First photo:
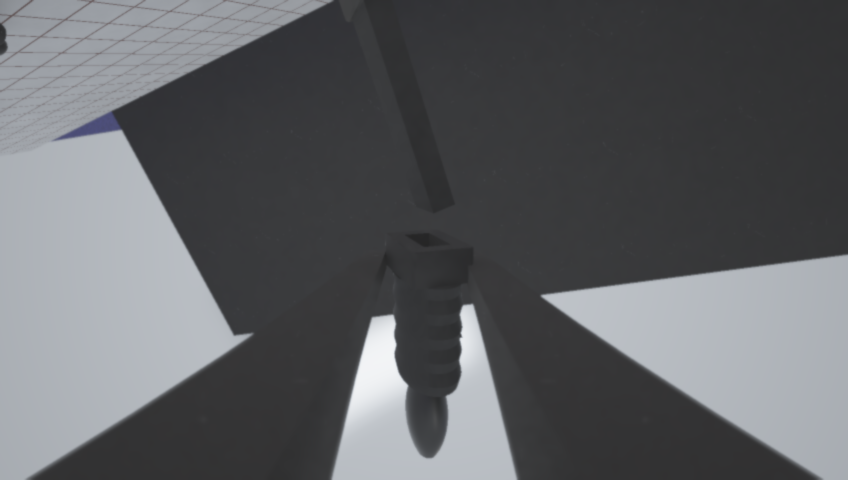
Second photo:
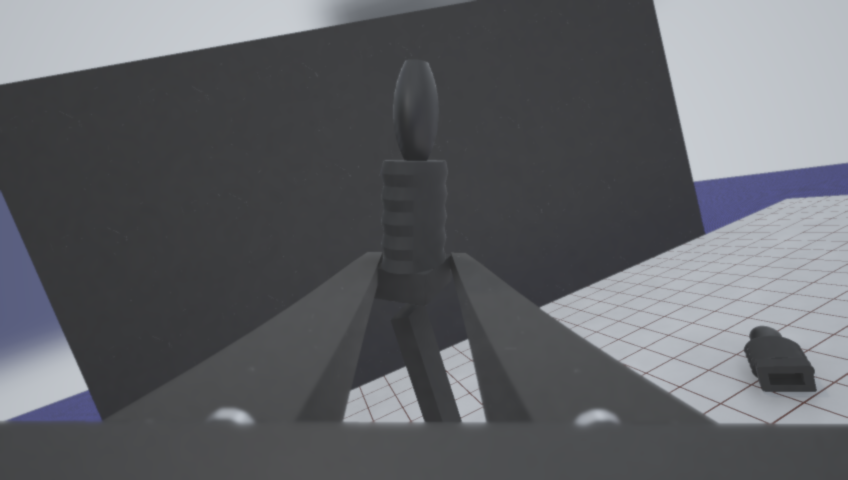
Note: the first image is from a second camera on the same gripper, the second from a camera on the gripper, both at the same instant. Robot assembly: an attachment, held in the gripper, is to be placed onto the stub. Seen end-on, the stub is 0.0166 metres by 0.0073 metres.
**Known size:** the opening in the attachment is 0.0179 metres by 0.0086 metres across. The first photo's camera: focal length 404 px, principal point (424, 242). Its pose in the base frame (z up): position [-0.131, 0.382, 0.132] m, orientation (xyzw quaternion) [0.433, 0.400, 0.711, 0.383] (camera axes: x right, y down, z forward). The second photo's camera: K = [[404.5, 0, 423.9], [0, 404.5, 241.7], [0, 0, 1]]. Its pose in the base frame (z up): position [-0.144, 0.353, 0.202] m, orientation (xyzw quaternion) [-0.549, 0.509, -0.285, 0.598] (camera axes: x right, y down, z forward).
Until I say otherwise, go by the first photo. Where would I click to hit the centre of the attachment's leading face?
(426, 239)
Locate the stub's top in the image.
(434, 205)
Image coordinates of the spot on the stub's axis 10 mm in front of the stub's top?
(443, 234)
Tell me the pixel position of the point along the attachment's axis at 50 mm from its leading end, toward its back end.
(426, 383)
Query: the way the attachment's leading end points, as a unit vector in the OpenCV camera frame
[0.00, -0.97, -0.23]
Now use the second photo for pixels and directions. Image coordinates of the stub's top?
(407, 309)
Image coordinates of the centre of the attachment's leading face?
(414, 289)
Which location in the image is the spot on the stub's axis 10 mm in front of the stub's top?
(399, 284)
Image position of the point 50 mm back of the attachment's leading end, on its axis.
(416, 145)
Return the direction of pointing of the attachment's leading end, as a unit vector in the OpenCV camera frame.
[-0.02, 0.98, 0.22]
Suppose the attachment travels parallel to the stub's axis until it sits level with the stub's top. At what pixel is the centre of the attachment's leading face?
(421, 310)
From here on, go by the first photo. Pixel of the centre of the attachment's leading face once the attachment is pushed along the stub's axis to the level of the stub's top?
(418, 215)
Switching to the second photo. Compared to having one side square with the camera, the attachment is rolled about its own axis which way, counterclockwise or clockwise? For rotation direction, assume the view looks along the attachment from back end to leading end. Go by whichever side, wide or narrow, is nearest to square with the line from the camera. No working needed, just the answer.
Clockwise
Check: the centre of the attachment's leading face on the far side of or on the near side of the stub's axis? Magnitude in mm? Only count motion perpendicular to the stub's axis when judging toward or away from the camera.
Near side, 6.5 mm
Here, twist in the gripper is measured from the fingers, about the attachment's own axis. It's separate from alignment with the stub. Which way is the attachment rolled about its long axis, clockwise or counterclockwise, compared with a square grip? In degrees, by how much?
Clockwise, 21°
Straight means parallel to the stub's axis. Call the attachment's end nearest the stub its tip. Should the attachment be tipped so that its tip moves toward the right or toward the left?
Its tip should move toward the right.
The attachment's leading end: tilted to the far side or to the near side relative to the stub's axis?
Far side
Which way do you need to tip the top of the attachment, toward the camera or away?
away
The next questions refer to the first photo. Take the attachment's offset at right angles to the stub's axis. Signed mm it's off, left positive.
5.7 mm
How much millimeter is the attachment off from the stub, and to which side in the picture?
5.7 mm to the left
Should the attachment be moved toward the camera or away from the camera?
away from the camera
